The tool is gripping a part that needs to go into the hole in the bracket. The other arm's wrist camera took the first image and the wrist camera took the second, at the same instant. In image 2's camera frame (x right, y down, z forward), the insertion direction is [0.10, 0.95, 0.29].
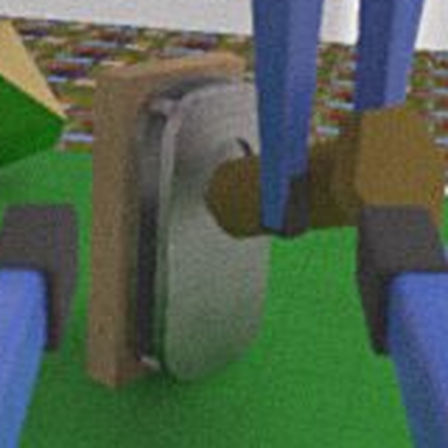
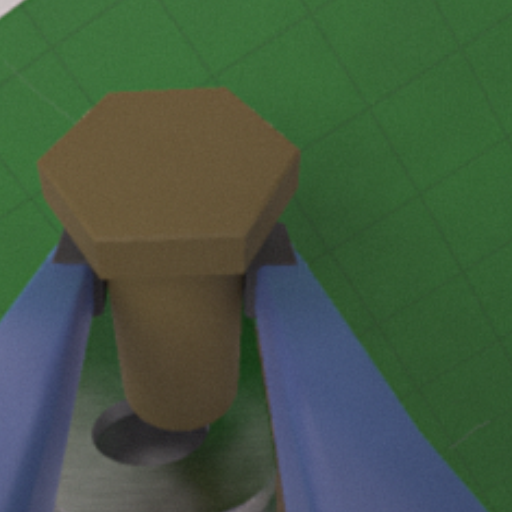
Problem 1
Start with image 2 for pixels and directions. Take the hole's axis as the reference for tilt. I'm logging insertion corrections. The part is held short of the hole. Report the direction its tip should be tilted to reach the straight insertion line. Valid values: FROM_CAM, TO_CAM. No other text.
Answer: TO_CAM
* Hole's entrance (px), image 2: (150, 427)
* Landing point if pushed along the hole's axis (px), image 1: (212, 190)
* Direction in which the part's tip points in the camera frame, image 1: [-0.66, 0.18, 0.73]
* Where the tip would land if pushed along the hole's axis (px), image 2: (184, 418)
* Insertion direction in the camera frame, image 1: [-0.72, -0.18, 0.67]
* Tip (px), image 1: (237, 198)
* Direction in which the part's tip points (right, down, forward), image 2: [0.06, 0.78, 0.62]
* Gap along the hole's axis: 9.3 mm
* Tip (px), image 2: (180, 382)
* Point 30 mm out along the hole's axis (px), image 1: (313, 204)
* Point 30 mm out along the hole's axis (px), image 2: (133, 298)
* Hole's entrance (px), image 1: (229, 178)

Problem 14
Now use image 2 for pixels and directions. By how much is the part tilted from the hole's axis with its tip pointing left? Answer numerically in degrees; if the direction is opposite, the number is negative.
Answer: 0.9
